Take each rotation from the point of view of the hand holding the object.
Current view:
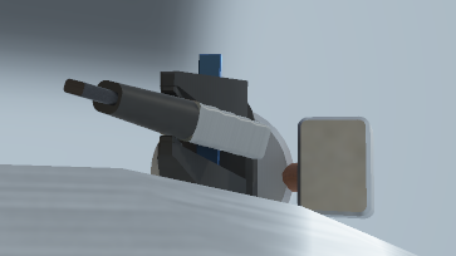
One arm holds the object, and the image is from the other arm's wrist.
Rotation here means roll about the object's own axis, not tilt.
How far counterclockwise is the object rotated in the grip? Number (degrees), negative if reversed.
16
